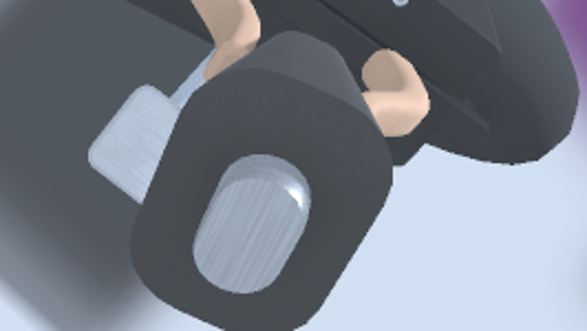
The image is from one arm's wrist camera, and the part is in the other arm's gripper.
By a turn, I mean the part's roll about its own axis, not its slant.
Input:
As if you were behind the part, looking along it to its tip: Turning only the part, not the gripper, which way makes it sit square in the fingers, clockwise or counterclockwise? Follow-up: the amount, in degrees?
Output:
11 degrees counterclockwise

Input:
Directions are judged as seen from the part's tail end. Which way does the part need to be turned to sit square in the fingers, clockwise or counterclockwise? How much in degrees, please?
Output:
11 degrees counterclockwise
